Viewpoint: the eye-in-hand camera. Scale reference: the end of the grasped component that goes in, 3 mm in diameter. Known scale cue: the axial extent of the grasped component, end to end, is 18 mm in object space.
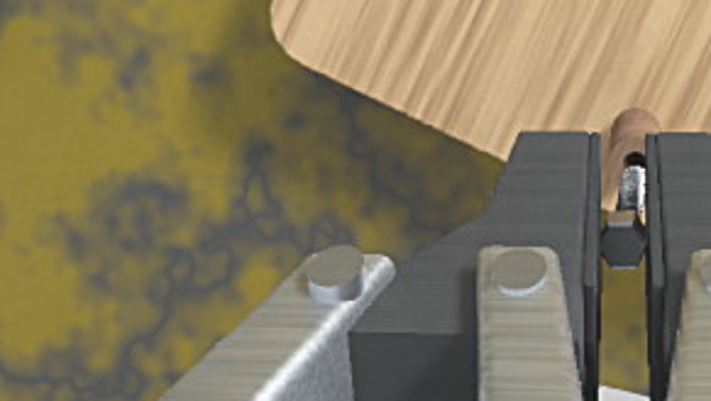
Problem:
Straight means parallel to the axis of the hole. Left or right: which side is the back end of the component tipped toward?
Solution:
Left
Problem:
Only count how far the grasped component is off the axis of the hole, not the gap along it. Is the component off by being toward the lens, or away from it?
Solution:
Toward the lens, 6.1 mm.
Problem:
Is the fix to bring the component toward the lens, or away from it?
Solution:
Away from the lens, 6.1 mm.
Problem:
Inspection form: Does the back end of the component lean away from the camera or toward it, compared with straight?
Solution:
The back end leans 3° toward the camera.
